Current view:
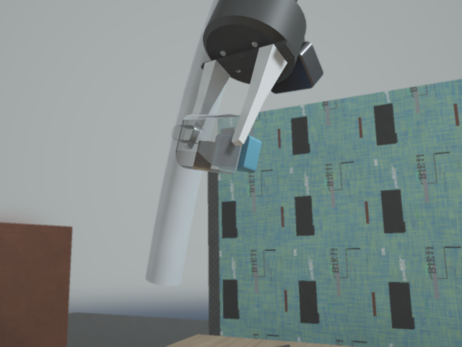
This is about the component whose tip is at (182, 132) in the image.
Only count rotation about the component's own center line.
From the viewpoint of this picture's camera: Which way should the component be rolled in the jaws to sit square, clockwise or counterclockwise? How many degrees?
counterclockwise, 6°
